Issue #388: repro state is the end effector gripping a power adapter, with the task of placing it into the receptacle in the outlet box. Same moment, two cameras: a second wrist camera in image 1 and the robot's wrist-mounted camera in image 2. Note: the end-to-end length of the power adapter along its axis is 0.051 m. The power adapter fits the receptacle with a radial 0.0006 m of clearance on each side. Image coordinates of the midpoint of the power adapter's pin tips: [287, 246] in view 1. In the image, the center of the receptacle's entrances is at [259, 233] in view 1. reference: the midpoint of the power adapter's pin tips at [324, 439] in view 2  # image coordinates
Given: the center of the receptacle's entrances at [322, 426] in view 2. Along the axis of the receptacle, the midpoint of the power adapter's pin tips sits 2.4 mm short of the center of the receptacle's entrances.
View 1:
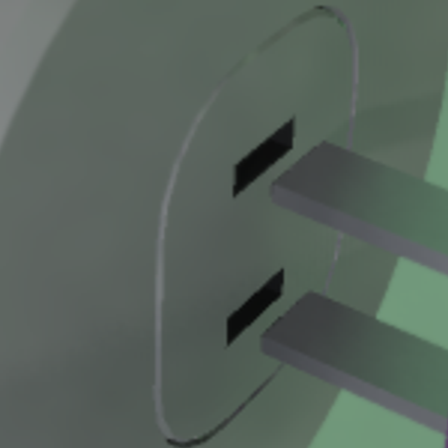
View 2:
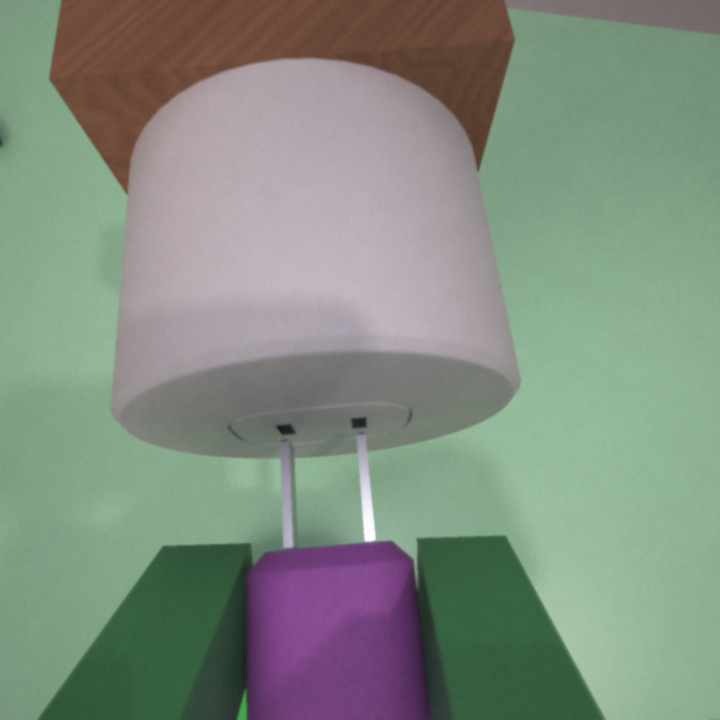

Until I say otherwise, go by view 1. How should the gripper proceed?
It's lined up and straight, so guide it straight in.
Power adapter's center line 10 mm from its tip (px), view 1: [415, 301]
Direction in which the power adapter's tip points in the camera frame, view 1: [-0.86, -0.38, 0.34]
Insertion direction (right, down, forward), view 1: [-0.86, -0.38, 0.34]
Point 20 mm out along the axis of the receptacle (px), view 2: [330, 548]
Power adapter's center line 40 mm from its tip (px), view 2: [341, 712]
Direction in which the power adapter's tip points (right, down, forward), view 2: [-0.09, -0.93, 0.35]
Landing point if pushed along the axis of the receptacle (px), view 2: [323, 426]
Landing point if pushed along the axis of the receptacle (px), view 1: [257, 234]
